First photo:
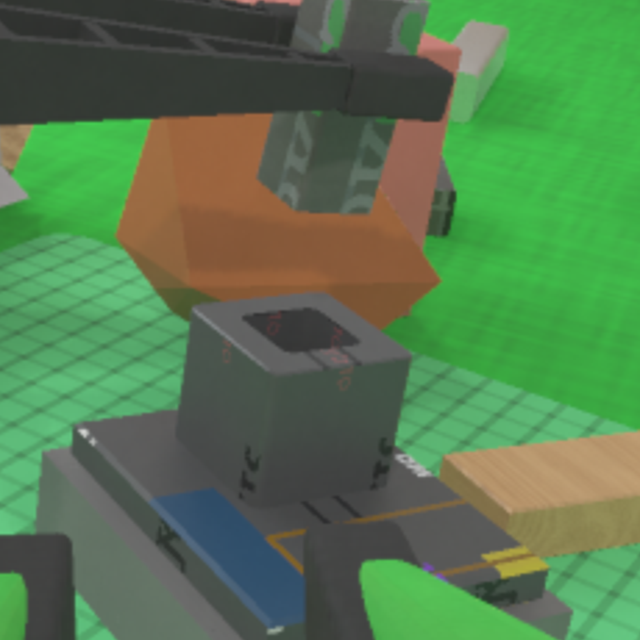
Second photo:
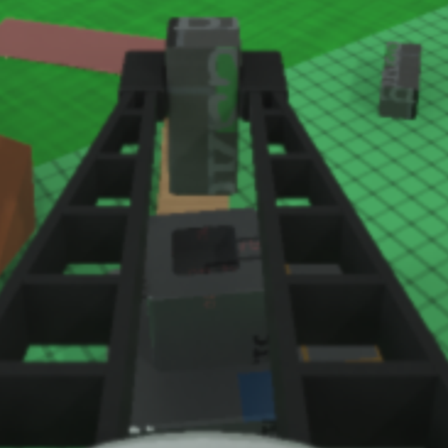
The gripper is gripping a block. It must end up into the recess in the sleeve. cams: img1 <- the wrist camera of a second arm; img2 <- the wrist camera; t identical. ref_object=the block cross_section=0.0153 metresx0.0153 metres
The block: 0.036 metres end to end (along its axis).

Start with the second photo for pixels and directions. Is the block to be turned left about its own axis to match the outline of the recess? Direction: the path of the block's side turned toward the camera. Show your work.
Across its tip, its midline runs from (169, 176) to (236, 176)
Matched to the recess, that would run from (169, 177) to (236, 174)
So it's rolled about 4° left
Final answer: no
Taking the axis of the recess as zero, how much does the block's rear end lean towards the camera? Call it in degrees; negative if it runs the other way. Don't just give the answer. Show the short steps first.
Tip at (203, 176)
30 mm back along its center line: (203, 58)
If it were straight, that would be at (196, 64)
The difference has a component of 6.3 px away from the camera
At about 2.46 px/mm, that's 6.3 / 2.46 = 2.6 mm
Its rear end leans asin(2.6 / 30) = 5° that way, so its tip points towards the camera
Final answer: -5
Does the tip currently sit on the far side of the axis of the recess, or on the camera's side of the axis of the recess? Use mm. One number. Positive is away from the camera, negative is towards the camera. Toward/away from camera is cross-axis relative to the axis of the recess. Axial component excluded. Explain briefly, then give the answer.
The second photo: tip at (203, 176), recess at (204, 249)
The first photo: tip at (312, 196), recess at (300, 329)
Let g be the gap along the axis, d the offset away from the second photo's camera, and s the offset to the right in the second photo
s ≈ 0.6 mm
In the second photo it looks 16.4 mm out along the axis: 0.72 g + 0.69 d = 16.4
In the first photo it looks -1.8 mm across the axis (right is positive): 0.82 d + 0.57 s = -1.8
Solving: g = 25.3 mm, d = -2.6 mm
Final answer: -2.6
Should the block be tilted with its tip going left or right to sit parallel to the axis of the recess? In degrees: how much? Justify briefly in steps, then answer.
Tip at (203, 176)
30 mm back along its center line: (203, 58)
If it were straight, that would be at (196, 64)
The difference has a component of 6.8 px right
At about 4.75 px/mm, that's 6.8 / 4.75 = 1.4 mm
Its rear end leans asin(1.4 / 30) = 3° that way, so its tip points left
Final answer: right, 3 deg
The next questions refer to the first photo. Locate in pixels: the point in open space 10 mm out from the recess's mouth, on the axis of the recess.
(309, 277)
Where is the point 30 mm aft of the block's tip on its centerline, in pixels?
(359, 23)
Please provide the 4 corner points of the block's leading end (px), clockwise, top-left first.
(252, 176), (329, 181), (373, 215), (295, 212)
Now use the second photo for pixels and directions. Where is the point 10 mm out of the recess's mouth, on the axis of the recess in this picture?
(202, 219)
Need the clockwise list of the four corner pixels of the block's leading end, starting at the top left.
(170, 157), (235, 157), (237, 195), (168, 195)
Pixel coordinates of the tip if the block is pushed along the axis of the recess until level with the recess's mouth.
(207, 256)
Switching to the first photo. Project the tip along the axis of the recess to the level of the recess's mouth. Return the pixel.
(290, 332)
